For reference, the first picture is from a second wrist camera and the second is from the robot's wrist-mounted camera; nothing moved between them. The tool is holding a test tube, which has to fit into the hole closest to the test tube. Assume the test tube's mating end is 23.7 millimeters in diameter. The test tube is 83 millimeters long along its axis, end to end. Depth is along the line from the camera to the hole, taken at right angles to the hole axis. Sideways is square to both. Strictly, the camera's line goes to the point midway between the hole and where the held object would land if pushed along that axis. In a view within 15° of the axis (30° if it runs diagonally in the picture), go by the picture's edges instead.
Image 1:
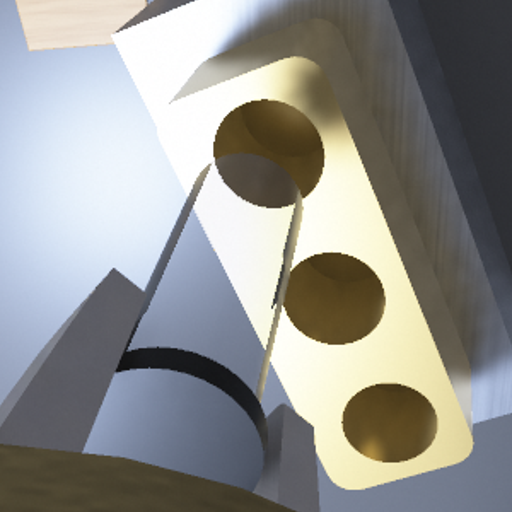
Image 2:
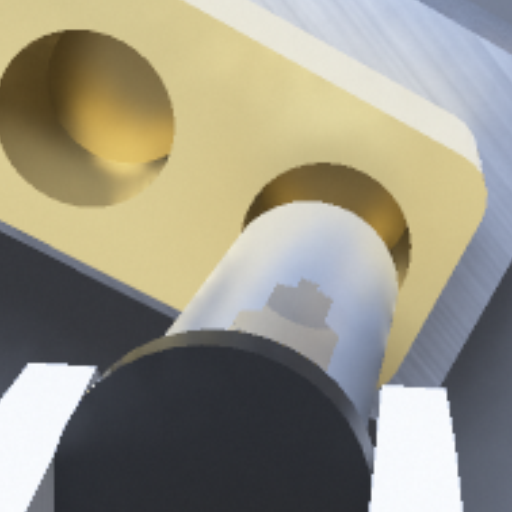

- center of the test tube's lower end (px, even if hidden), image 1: (247, 204)
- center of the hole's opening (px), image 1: (268, 155)
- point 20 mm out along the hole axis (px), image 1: (254, 186)
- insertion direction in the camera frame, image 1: [0.06, -0.53, 0.84]
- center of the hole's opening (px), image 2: (326, 247)
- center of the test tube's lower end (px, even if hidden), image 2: (312, 285)
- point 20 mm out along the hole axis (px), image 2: (319, 279)
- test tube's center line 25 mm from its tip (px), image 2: (290, 332)
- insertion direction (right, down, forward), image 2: [-0.08, -0.35, 0.93]
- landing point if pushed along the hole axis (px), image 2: (322, 240)
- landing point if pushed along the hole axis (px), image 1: (267, 160)
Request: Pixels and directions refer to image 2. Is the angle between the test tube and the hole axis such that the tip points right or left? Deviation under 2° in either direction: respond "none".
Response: right
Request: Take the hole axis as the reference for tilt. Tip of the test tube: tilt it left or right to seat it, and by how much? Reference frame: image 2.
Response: Left by 2.8°
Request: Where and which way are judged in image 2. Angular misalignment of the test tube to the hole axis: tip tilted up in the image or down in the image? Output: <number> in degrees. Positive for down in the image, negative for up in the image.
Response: 1.4
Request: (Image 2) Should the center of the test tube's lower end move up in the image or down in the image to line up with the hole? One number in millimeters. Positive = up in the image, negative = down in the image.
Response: -1
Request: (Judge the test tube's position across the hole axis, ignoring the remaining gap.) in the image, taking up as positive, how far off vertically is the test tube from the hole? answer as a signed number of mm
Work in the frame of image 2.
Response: +1 mm
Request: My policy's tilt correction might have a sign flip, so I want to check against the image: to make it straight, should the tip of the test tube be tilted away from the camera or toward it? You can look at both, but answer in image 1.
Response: The tip should be tilted away from the camera.
